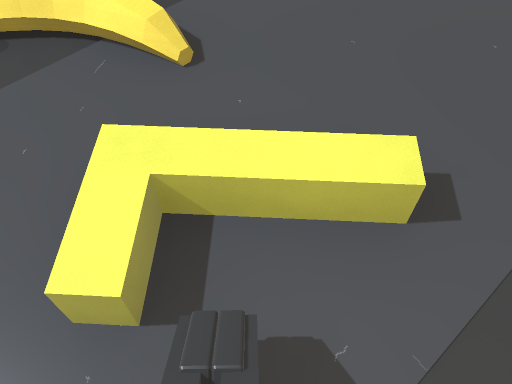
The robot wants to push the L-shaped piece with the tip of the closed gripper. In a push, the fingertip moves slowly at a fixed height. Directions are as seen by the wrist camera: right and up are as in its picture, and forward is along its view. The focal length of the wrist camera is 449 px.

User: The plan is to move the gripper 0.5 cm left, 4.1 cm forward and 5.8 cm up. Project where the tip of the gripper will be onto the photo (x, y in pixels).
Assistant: [216, 155]

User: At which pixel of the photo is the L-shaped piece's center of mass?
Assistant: [219, 193]

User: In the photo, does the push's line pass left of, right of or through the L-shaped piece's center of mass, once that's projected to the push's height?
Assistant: Through it

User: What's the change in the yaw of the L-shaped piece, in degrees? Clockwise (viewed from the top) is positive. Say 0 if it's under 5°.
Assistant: 0
